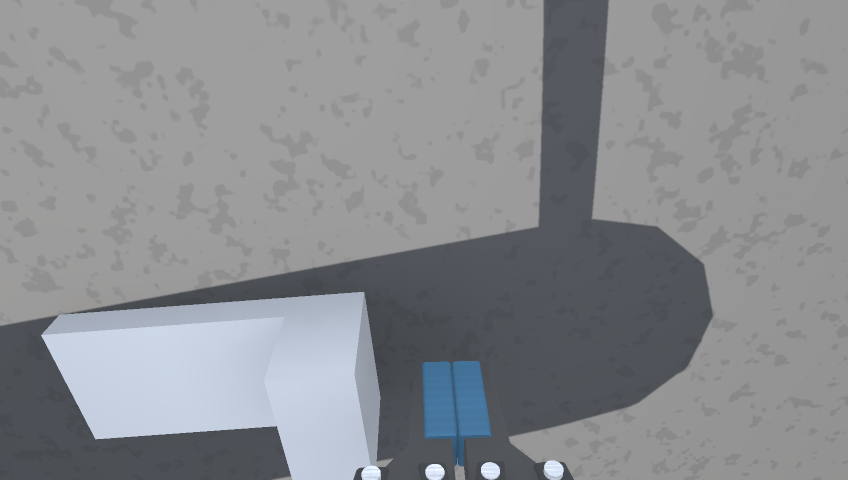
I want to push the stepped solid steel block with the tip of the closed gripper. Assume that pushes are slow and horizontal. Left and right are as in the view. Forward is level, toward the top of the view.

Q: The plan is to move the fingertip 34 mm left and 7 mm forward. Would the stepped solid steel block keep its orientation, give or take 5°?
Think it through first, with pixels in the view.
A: The push goes from (450, 376) to (338, 360).
In the view, it goes mostly left.
The center of mass is at (263, 381). Projected to the push's height, it's at (260, 390).
The push's line passes above the center of mass.
Pushing left, above the center of mass, turns it counterclockwise.
Answer: No.
